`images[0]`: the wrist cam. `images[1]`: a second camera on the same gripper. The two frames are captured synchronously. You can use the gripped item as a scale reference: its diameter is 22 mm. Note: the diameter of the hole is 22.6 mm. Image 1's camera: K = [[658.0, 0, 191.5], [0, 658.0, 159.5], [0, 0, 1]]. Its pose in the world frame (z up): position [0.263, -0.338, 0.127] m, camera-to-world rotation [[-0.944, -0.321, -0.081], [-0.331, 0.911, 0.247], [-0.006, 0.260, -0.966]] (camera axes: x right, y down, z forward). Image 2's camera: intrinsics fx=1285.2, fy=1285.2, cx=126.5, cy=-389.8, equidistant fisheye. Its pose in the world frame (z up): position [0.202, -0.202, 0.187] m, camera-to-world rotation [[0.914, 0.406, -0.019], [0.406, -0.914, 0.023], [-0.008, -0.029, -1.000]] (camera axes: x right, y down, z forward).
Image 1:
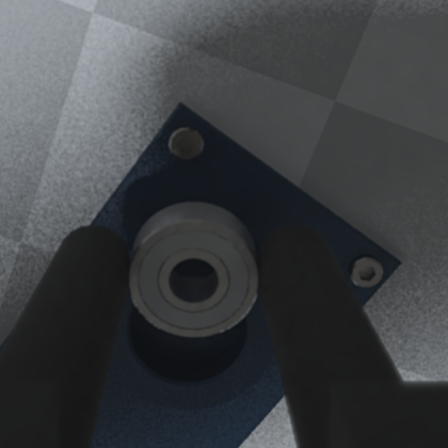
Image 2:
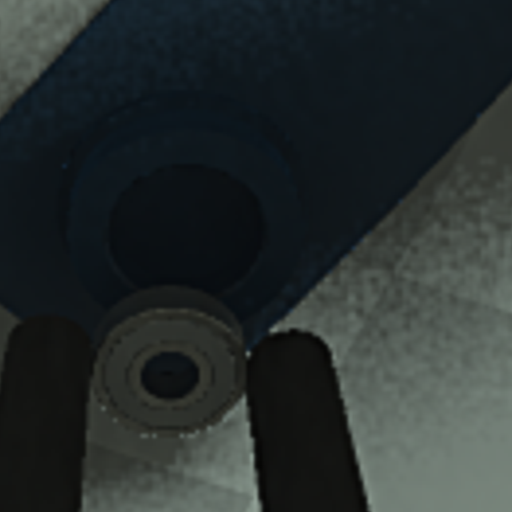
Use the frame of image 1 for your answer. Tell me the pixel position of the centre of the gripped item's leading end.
(193, 259)
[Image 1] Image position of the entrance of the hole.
(188, 332)
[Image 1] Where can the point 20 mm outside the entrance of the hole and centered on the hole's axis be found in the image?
(186, 395)
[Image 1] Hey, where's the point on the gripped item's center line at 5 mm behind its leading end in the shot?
(193, 272)
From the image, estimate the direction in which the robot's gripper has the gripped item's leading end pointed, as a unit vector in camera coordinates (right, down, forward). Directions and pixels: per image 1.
[0.01, -0.31, 0.95]
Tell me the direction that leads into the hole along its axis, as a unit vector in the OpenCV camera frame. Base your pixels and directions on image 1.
[0.01, -0.26, 0.97]
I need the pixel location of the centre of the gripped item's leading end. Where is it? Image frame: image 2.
(168, 350)
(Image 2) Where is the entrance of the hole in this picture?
(186, 236)
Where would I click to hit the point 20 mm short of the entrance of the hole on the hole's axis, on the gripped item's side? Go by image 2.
(191, 301)
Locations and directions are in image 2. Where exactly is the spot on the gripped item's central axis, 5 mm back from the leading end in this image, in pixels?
(169, 366)
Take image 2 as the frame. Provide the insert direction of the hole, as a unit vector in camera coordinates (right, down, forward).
[0.01, 0.03, 1.00]
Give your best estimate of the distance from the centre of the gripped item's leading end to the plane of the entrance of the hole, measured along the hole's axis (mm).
4.9
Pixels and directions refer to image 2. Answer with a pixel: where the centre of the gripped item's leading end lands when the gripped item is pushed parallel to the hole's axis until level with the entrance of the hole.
(167, 334)
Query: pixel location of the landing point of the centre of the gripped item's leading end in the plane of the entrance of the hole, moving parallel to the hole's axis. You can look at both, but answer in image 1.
(194, 248)
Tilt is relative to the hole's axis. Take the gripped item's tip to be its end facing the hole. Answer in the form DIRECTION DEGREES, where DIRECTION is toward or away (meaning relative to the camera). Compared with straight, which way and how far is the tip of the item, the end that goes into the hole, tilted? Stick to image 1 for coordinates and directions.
toward 3
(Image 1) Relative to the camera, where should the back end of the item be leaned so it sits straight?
Toward the camera
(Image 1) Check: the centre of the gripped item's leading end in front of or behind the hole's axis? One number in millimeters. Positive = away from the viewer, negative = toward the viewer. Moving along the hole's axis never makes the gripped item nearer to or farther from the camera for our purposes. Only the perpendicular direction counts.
-17.2
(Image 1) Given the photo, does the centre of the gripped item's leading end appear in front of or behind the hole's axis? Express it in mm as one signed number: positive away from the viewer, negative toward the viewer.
-17.2
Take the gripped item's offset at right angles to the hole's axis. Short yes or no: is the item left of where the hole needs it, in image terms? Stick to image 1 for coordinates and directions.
No
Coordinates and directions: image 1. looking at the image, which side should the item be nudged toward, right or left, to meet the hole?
left
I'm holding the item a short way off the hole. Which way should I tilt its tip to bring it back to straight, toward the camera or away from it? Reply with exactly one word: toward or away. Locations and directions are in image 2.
toward
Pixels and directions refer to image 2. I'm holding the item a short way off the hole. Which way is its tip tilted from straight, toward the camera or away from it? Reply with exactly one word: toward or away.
away
